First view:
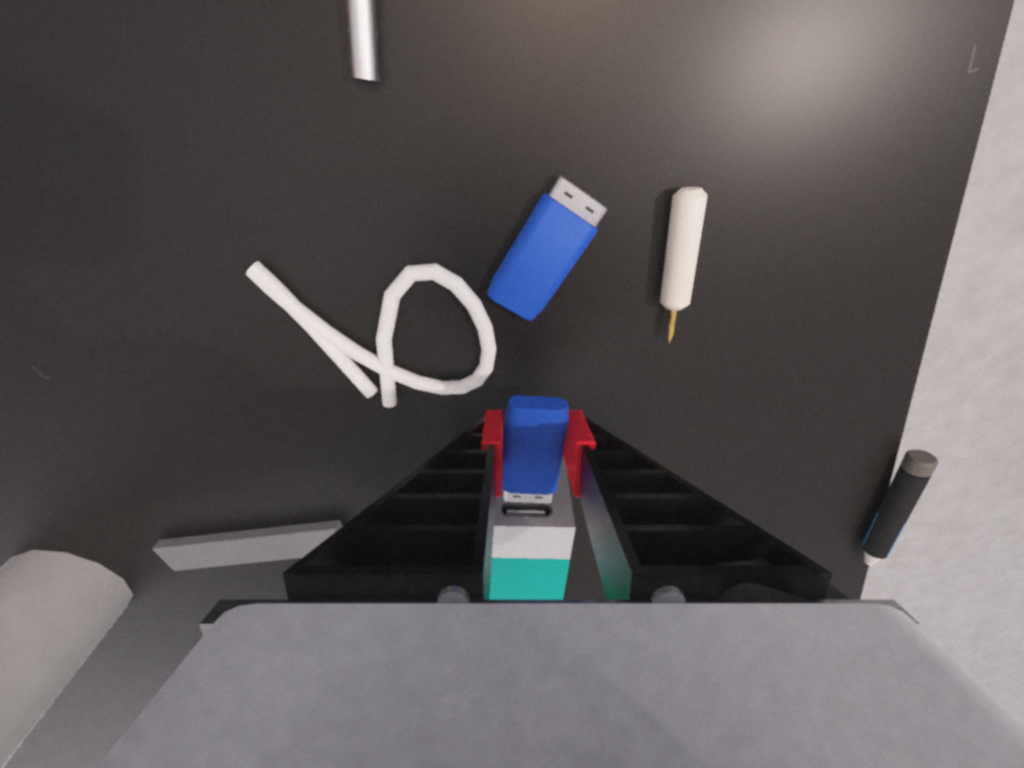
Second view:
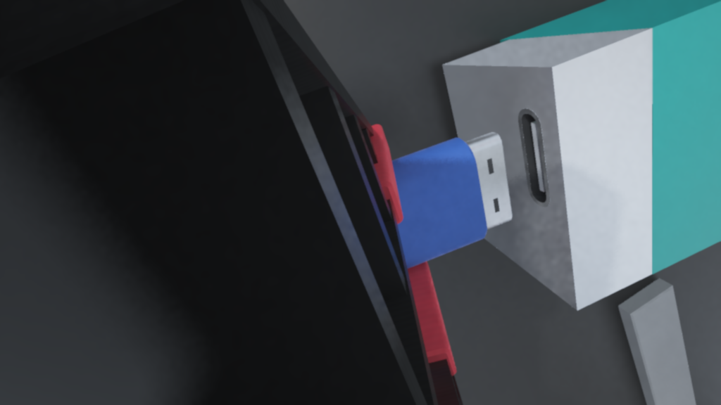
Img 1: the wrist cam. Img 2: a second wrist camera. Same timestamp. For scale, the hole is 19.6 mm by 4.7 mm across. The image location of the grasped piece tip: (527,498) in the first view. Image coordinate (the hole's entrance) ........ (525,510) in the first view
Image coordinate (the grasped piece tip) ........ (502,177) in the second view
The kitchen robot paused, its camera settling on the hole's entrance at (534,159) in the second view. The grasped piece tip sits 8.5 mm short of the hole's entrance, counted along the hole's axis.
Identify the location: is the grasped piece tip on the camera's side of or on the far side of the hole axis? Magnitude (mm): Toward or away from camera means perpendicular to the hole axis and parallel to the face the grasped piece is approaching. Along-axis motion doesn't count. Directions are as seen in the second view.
camera's side, 1.4 mm
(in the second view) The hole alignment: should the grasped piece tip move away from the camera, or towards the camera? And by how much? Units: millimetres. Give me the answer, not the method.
away, 1.4 mm
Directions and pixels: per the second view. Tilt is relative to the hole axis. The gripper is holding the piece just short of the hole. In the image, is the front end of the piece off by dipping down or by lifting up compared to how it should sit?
down
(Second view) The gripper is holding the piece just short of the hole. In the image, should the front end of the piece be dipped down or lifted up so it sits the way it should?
up
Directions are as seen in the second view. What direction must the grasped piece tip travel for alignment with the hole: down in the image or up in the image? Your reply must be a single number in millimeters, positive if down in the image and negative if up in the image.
-0.7
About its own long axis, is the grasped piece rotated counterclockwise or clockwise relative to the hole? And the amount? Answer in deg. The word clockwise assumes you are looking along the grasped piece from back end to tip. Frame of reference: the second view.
0.0°
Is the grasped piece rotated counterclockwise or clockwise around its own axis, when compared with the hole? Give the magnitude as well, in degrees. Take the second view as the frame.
0.0°
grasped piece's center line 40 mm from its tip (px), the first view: (537,414)
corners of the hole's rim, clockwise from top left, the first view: (501,505), (549,506), (550,515), (501,514)
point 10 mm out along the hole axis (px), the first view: (527,493)
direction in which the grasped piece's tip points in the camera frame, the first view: [-0.06, 0.85, 0.53]
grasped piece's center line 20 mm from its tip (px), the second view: (408,213)
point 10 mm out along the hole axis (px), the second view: (490,178)
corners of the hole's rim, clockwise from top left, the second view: (520,112), (536,115), (547,205), (532,197)
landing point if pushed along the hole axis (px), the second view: (539,161)
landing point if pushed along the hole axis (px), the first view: (526,513)
